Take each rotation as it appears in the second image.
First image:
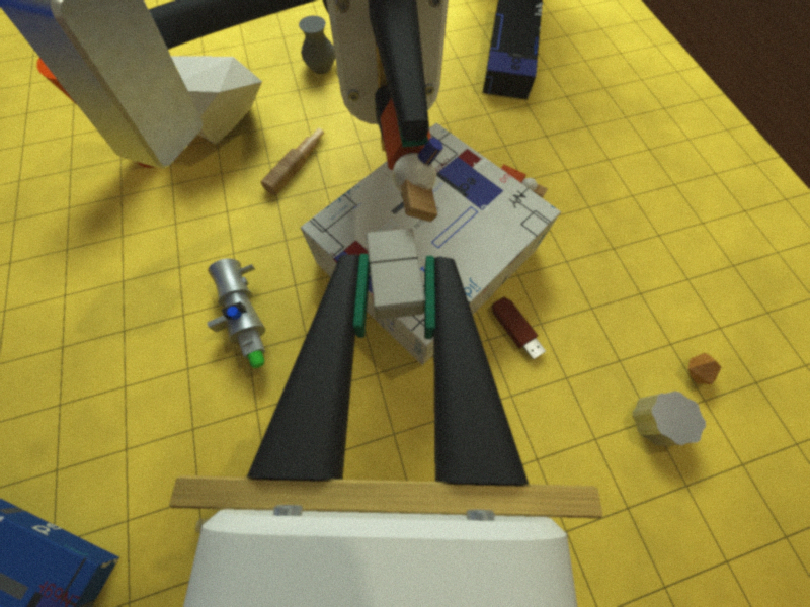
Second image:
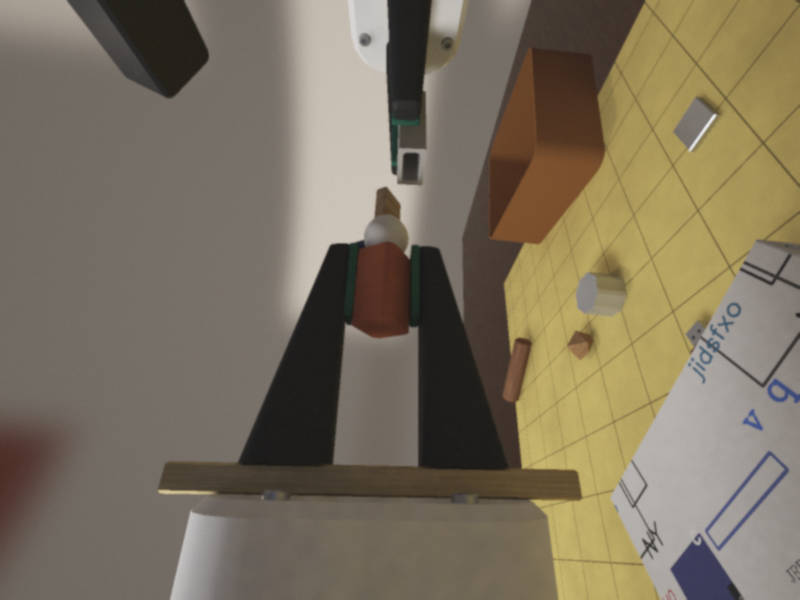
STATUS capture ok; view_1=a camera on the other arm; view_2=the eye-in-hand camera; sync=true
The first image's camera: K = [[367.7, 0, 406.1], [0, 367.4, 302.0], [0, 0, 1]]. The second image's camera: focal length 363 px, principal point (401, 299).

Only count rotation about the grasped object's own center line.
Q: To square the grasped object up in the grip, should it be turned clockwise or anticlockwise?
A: Clockwise
